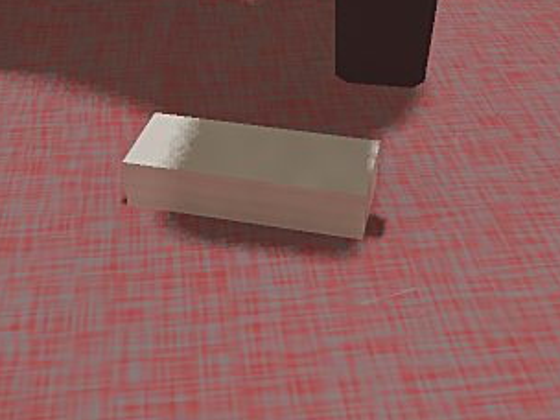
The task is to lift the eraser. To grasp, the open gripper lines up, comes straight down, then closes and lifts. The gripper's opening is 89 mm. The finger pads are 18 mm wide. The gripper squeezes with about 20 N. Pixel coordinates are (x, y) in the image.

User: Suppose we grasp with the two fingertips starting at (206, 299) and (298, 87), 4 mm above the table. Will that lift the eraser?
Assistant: Yes
